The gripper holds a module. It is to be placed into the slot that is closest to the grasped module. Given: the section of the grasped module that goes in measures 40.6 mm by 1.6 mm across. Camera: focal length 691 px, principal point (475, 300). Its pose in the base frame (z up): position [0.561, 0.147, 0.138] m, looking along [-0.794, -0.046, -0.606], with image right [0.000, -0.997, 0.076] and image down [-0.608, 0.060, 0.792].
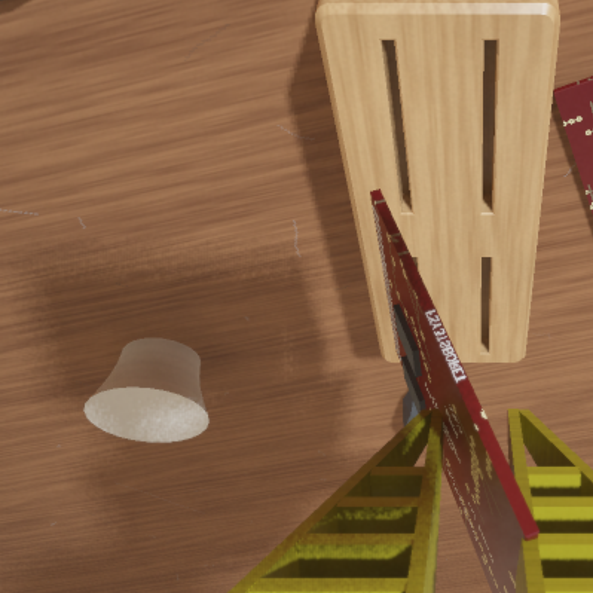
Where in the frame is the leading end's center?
(388, 279)
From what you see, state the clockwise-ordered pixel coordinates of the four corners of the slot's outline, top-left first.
(380, 41), (394, 41), (412, 213), (401, 213)
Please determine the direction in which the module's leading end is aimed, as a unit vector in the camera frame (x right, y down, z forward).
[-0.37, -0.71, 0.60]
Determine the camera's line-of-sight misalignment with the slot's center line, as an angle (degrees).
40 deg
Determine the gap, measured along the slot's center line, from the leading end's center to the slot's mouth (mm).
31.3 mm
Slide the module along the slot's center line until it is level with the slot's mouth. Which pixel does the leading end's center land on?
(400, 158)
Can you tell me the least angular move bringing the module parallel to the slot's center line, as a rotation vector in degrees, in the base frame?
[-22, -3, 0]
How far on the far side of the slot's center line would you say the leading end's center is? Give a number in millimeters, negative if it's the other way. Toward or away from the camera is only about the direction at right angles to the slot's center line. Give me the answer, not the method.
+4.9
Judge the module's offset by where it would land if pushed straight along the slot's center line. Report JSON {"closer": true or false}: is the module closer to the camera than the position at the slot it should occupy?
{"closer": false}
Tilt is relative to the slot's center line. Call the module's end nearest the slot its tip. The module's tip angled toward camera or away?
away
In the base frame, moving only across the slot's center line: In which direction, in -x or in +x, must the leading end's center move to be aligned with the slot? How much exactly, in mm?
+x, 5.0 mm
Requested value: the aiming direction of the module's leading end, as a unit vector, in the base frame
[-0.05, 0.30, -0.95]
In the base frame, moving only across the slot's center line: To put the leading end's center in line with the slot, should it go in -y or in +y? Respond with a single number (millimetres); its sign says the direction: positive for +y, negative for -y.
0.0
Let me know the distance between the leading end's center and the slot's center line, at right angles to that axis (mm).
5.0 mm
